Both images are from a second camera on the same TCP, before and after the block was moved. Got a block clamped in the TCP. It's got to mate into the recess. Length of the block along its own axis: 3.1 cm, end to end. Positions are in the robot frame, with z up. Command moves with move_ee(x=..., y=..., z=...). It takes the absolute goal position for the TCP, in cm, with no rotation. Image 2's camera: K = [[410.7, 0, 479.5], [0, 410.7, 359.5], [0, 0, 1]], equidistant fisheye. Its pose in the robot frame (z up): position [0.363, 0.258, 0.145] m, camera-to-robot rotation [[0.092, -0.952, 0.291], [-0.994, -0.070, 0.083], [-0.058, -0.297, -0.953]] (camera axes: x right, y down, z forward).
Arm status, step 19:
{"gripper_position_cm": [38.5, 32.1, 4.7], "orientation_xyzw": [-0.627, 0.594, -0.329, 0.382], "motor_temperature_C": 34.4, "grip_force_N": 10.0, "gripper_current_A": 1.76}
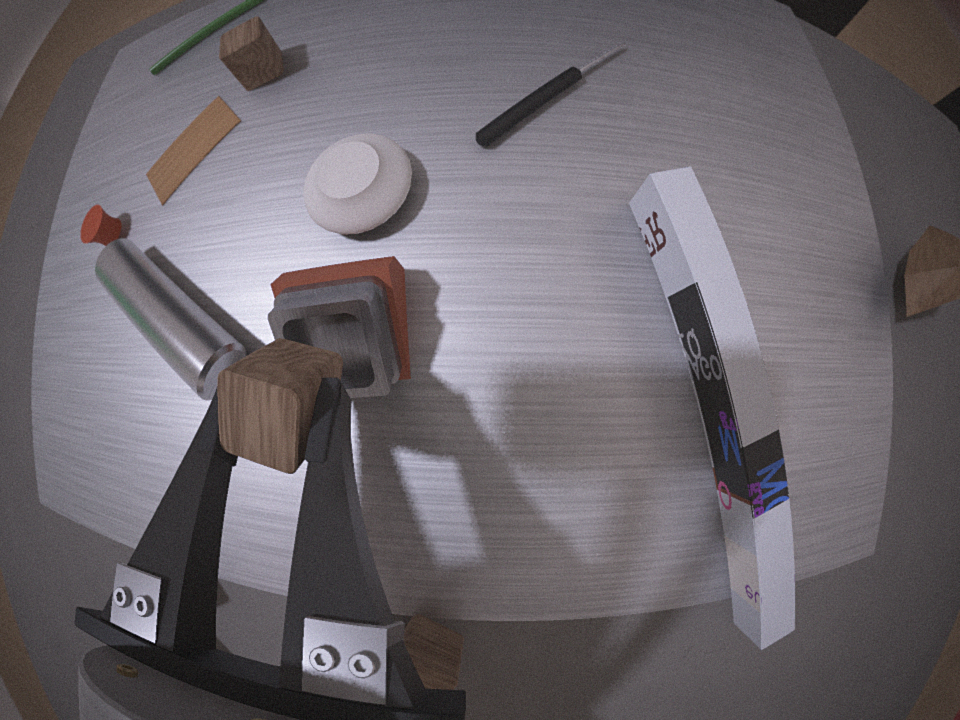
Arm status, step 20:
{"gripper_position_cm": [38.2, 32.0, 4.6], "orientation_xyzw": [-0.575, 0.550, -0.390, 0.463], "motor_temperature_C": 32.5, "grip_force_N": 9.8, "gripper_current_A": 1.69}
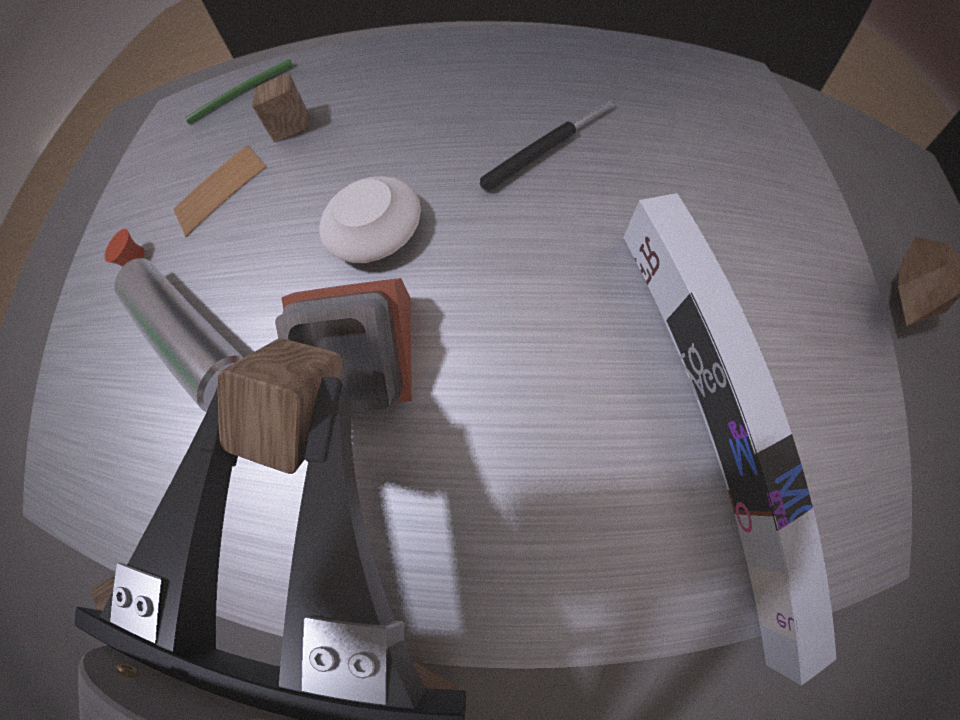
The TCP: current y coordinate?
32.0
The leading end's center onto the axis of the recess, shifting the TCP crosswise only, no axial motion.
move_ee(x=38.4, y=31.6, z=4.7)
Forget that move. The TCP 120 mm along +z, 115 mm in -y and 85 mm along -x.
move_ee(x=29.7, y=20.5, z=16.6)
